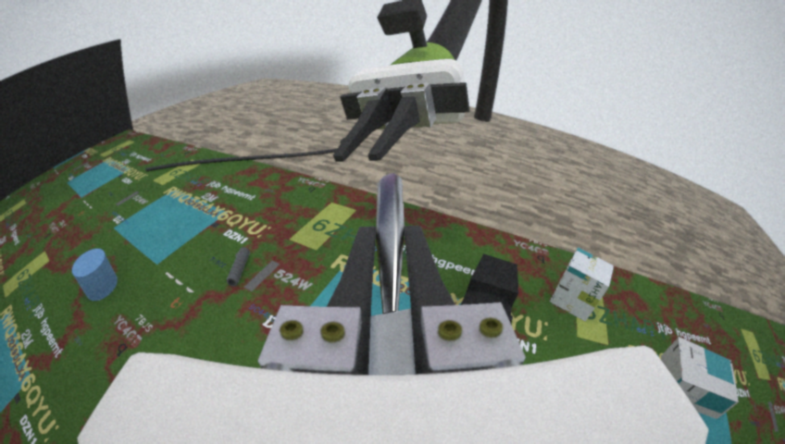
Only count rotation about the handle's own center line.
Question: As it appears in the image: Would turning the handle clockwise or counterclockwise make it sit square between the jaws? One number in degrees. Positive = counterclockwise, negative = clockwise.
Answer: -23

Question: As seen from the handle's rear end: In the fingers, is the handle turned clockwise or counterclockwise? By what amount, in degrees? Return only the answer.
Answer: 23° counterclockwise

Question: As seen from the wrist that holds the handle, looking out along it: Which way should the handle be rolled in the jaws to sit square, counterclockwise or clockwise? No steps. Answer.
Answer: Clockwise

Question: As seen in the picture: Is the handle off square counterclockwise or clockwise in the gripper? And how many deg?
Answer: 23° counterclockwise
